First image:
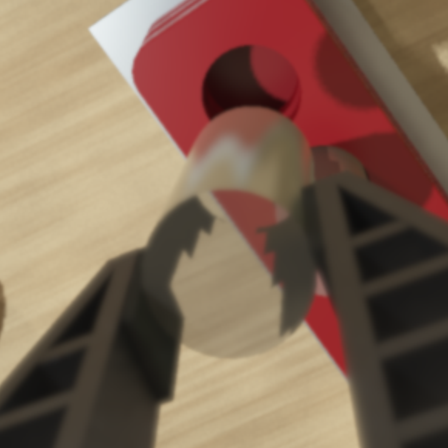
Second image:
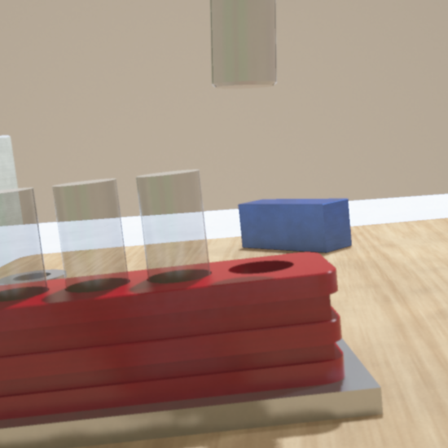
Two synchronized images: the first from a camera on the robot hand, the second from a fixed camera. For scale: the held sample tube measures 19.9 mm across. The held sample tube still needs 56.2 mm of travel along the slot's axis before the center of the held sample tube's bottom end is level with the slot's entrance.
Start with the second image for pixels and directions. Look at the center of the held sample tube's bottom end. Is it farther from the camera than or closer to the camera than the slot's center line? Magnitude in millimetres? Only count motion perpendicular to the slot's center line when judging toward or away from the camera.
0 mm
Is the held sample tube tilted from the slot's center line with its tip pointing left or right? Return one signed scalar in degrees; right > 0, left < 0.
-5
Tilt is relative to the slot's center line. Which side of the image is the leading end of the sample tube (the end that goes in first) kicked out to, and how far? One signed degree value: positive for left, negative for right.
5°
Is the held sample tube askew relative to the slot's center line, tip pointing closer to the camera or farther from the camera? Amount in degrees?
0°
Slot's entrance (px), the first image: [251, 94]
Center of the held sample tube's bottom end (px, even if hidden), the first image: [251, 166]
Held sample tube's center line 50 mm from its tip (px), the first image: [233, 252]
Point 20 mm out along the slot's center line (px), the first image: [251, 116]
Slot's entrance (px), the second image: [260, 266]
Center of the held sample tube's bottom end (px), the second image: [244, 86]
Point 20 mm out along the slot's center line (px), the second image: [254, 204]
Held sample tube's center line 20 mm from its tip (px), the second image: [243, 19]
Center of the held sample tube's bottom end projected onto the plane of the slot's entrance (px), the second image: [261, 266]
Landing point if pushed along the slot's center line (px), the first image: [251, 92]
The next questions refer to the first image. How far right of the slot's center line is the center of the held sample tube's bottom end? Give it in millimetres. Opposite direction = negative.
0
